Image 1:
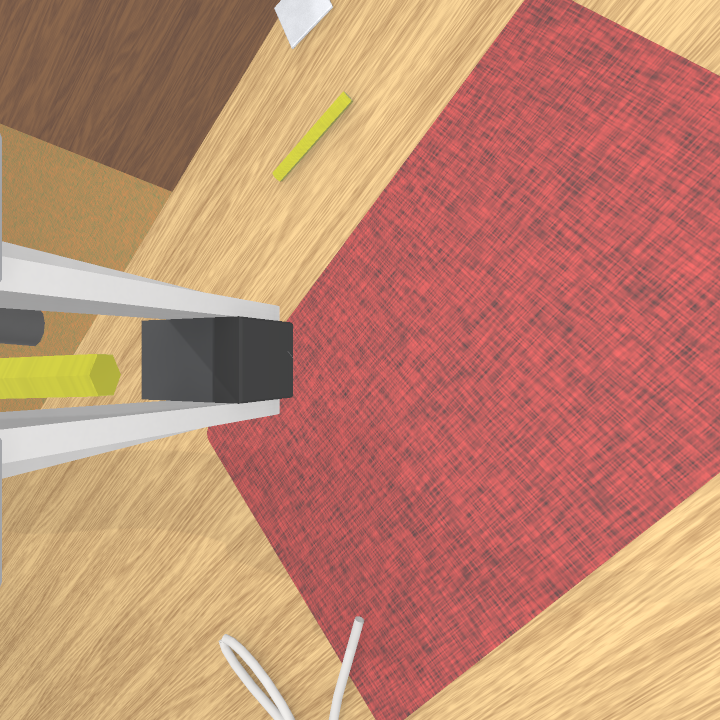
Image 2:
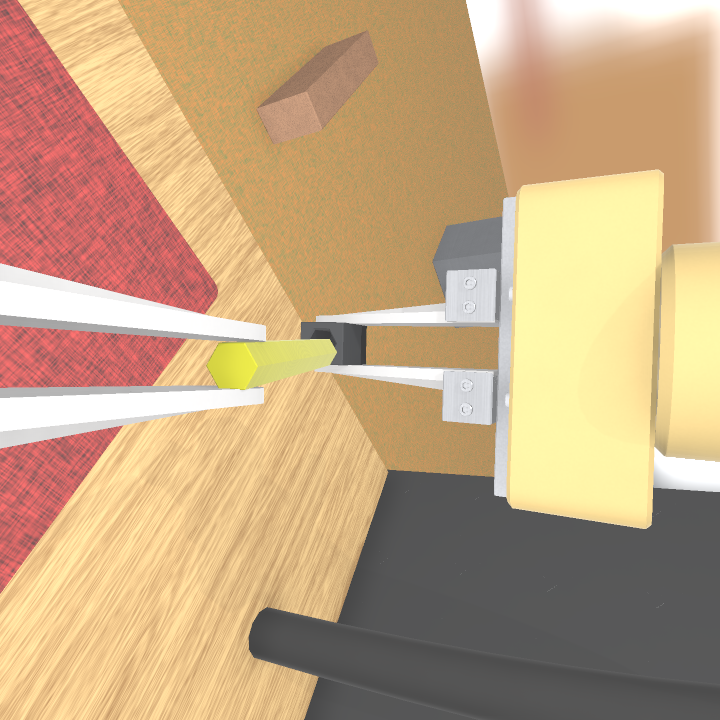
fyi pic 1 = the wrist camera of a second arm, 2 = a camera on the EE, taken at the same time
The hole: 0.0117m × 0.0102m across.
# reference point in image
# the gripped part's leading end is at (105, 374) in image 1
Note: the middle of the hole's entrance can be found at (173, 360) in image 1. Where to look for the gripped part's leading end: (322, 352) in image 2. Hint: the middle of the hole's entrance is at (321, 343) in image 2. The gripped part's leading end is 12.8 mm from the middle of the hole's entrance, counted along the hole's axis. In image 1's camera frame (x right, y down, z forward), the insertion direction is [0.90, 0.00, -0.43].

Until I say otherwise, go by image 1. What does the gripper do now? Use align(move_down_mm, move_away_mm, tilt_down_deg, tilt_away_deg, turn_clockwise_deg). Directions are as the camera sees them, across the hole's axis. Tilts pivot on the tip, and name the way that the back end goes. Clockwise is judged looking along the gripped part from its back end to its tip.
align(-3.4, 6.7, -2, 13, 1)
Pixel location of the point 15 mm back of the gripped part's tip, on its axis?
(47, 377)
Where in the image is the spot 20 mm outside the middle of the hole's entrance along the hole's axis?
(109, 360)
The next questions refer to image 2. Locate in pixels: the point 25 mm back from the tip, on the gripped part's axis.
(305, 354)
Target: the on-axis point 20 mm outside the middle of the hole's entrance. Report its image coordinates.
(295, 341)
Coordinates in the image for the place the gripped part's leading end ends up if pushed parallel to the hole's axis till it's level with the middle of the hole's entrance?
(337, 352)
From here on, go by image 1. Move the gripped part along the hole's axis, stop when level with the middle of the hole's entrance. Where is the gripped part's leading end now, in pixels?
(148, 375)
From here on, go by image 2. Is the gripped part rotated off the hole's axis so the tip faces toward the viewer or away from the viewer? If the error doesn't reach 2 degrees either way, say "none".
away
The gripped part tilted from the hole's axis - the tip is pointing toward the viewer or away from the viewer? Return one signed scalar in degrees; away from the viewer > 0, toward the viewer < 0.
+13
